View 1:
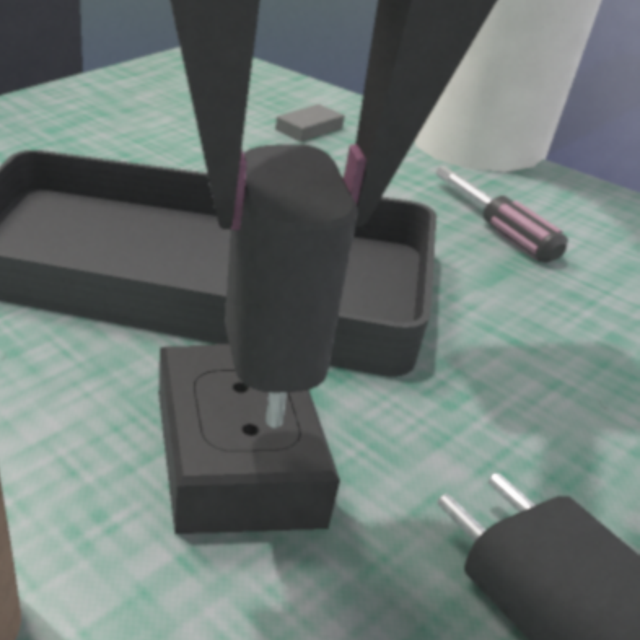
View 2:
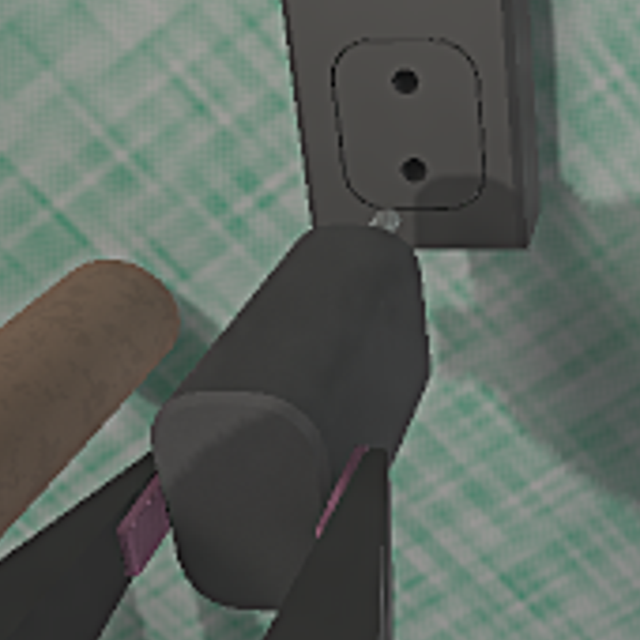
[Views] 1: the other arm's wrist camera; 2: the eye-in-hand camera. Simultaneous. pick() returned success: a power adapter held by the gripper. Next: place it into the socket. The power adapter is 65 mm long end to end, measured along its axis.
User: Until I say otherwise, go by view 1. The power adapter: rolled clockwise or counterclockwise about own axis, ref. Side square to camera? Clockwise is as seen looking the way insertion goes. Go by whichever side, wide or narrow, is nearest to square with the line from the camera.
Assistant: counterclockwise
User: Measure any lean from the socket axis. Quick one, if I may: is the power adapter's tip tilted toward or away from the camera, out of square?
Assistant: Away
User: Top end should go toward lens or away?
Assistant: away
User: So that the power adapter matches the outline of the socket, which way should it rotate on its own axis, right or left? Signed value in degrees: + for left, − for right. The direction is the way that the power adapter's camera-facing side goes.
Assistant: -1
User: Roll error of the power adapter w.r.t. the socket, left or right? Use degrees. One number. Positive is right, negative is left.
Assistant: -1
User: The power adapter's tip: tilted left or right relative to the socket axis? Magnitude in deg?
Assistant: right, 1°
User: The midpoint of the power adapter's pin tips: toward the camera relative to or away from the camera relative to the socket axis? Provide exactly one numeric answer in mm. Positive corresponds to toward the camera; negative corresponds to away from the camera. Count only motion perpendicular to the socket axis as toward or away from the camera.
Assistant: 18.7
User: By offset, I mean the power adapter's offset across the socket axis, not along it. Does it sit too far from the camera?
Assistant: No.
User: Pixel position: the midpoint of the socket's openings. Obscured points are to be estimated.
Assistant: [245, 408]
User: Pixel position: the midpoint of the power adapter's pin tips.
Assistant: [267, 396]
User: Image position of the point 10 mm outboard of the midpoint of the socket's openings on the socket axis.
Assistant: [248, 383]
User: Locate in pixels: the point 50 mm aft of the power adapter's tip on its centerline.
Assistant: [286, 238]
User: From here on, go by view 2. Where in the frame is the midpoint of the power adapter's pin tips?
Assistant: [394, 262]
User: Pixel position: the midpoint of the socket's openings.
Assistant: [409, 126]
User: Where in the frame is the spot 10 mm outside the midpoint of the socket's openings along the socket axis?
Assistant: [396, 143]
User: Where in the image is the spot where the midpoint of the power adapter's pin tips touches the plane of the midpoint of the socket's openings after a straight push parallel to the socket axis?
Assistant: [422, 215]
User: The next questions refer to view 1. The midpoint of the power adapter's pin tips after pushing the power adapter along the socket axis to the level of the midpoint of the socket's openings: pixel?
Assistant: [259, 454]
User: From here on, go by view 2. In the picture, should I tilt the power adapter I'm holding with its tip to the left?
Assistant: Yes
